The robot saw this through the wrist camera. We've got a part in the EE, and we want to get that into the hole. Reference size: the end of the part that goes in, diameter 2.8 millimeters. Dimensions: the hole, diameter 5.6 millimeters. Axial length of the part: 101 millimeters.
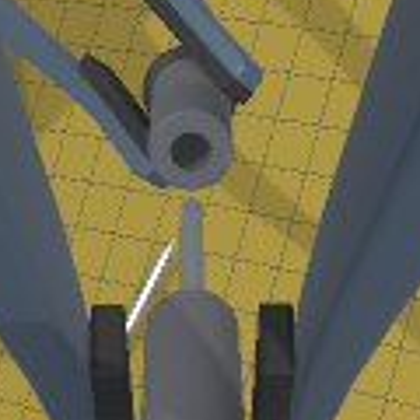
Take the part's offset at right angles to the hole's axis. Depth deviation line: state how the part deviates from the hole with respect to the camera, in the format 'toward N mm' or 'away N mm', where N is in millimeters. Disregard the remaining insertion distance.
away 0.8 mm
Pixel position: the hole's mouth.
(191, 151)
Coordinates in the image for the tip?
(191, 197)
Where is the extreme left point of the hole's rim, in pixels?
(170, 151)
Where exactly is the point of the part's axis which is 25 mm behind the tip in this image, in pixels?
(191, 274)
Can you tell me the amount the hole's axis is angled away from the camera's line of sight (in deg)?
18
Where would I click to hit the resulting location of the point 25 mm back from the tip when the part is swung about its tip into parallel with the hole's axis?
(191, 273)
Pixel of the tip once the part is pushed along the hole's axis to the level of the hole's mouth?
(191, 157)
